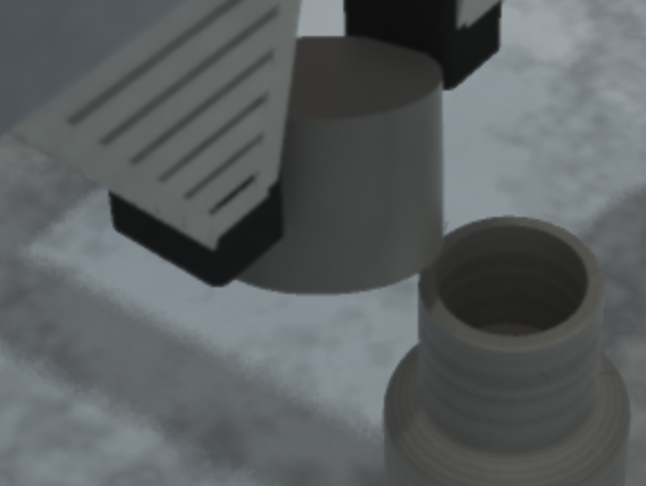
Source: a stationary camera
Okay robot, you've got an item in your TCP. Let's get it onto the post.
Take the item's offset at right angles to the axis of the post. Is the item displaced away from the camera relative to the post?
No
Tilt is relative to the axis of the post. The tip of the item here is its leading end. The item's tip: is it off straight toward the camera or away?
Toward, by 21°.
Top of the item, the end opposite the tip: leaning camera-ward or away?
Away
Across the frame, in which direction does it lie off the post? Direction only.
left
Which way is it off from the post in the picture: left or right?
Left
